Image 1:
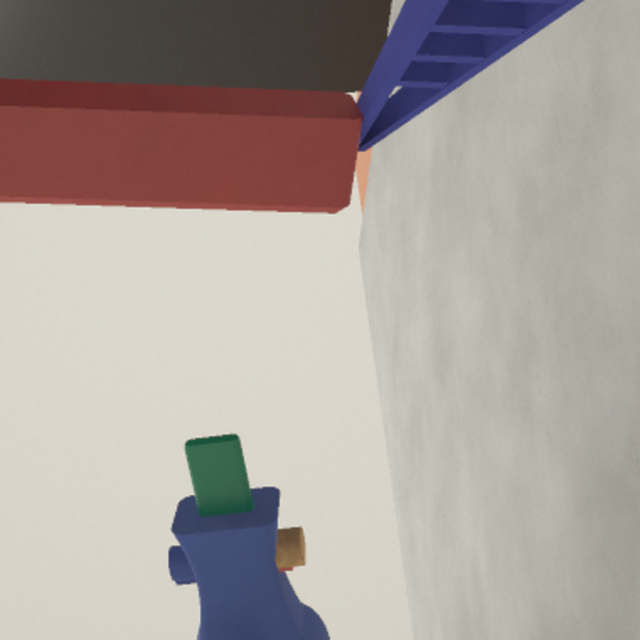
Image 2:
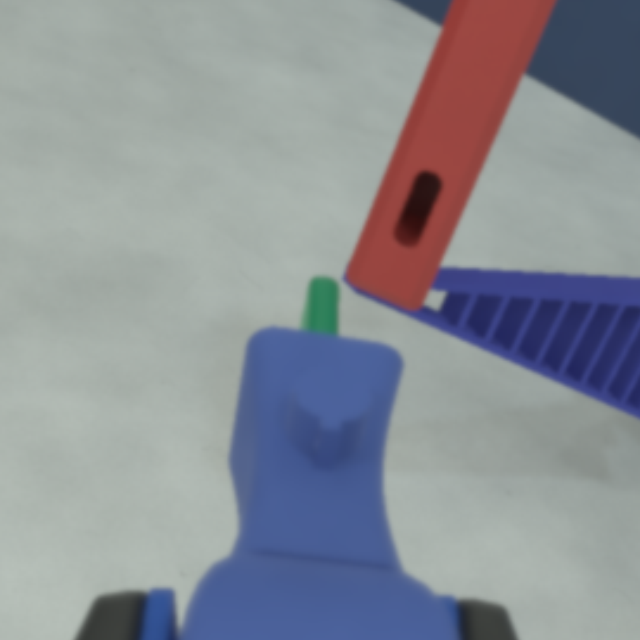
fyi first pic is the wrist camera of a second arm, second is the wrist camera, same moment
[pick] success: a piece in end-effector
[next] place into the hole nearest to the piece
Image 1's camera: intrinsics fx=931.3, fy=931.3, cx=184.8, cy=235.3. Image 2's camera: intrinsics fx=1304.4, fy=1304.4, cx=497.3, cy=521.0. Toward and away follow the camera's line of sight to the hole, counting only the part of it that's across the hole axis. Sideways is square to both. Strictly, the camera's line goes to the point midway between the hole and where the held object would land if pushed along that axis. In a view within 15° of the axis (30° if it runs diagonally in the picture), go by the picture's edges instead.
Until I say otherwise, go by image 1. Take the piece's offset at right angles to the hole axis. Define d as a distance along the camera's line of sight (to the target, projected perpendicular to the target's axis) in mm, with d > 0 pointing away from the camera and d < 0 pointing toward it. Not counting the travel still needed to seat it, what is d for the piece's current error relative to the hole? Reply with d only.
4.6

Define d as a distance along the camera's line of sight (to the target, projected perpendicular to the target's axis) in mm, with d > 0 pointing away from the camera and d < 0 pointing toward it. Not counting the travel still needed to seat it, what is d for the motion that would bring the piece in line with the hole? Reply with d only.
-4.6

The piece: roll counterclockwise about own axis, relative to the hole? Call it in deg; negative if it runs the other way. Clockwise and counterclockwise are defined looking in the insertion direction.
8.7

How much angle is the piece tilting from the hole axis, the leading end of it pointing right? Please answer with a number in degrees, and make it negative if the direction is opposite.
-15.7

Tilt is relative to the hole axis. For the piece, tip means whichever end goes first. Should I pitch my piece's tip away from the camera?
No.

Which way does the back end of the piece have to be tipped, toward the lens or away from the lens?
Away from the lens

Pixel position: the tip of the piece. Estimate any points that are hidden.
[211, 439]

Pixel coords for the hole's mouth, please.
[250, 199]

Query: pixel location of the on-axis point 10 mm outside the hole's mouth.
[245, 250]

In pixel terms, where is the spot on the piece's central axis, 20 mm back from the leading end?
[229, 525]

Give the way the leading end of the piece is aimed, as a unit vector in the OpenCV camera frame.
[-0.20, -0.96, -0.22]

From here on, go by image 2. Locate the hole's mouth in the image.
[417, 210]

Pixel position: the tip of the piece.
[317, 315]

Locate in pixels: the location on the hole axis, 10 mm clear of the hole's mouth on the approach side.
[407, 230]

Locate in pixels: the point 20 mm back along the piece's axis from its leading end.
[312, 441]

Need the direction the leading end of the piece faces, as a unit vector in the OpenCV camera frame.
[-0.06, -0.75, 0.66]

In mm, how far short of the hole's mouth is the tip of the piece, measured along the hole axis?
57.4 mm

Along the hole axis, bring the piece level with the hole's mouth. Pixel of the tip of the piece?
[394, 179]

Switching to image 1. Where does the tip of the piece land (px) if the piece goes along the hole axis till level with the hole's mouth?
[231, 187]

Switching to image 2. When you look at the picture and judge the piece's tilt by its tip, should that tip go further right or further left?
The tip should go further right.
